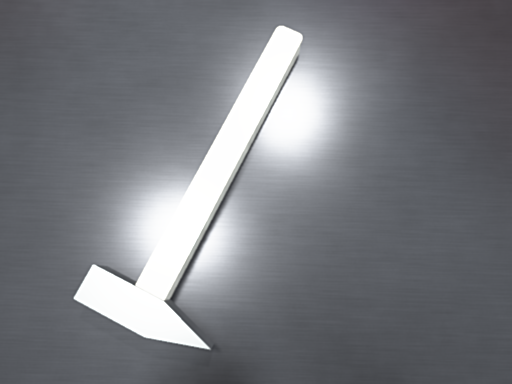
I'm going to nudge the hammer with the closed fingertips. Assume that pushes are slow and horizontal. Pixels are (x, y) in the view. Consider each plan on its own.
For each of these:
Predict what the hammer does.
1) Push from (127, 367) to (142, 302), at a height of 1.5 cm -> It slides along with almost no turn.
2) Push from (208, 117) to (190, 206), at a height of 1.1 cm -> It slides, and turns clockwise by about 15° (seen from above).
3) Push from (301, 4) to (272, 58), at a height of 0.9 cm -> It slides along with almost no turn.
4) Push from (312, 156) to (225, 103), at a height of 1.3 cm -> It slides, and turns counterclockwise by about 15° (seen from above).
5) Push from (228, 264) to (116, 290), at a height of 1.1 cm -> It slides, and turns counterclockwise by about 20° (seen from above).
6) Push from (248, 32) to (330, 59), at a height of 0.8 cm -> It slides, and turns clockwise by about 15° (seen from above).
